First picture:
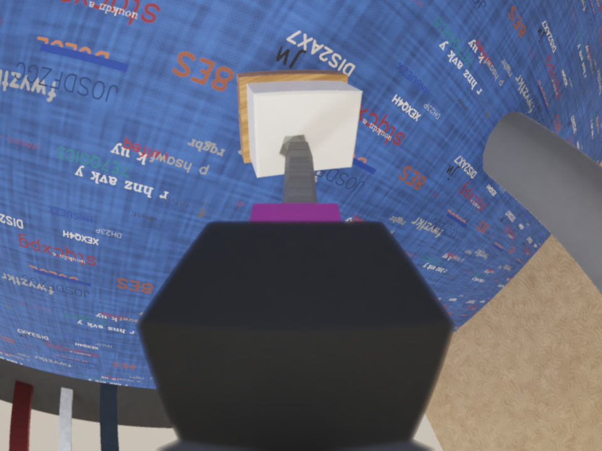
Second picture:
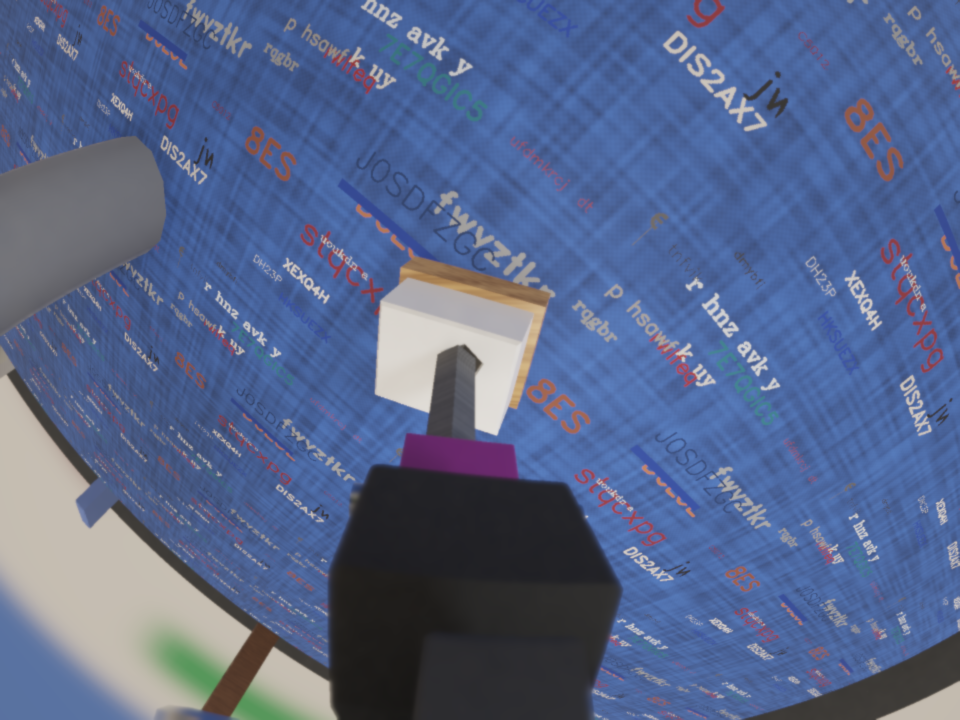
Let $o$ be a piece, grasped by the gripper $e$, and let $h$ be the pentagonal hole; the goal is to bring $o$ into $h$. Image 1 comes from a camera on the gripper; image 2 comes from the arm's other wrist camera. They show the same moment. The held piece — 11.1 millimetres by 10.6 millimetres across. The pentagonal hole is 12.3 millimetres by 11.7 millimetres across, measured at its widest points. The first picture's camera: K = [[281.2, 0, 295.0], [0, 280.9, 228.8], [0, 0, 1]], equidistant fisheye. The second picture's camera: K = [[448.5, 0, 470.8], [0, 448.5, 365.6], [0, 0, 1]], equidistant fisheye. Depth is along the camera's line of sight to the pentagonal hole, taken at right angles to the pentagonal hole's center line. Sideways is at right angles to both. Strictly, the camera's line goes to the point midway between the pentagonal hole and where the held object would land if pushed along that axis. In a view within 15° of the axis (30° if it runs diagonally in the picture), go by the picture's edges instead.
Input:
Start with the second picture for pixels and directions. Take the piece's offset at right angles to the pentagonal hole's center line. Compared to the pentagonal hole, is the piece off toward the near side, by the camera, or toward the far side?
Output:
Toward the near side, 0.7 mm.

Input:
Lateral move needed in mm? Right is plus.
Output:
1.5 mm

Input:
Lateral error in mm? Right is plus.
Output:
-1.5 mm

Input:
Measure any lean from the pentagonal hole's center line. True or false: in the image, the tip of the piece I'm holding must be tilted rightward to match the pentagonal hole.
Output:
True

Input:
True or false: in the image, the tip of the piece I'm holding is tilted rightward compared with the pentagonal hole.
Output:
False
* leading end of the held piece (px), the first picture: (299, 152)
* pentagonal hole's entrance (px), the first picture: (294, 148)
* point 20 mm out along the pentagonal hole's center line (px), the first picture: (310, 171)
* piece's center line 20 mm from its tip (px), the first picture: (299, 179)
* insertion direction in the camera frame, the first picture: [-0.28, -0.64, 0.72]
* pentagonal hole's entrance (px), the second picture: (460, 363)
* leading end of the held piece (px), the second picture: (455, 361)
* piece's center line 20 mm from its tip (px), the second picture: (452, 402)
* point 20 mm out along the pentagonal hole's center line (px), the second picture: (437, 401)
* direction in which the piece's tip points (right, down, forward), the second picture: [0.01, -0.53, 0.85]
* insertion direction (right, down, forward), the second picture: [0.29, -0.50, 0.82]
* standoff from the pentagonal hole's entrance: 1.8 mm
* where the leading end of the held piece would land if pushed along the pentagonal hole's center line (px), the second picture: (457, 358)
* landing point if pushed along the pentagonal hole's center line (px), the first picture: (297, 150)
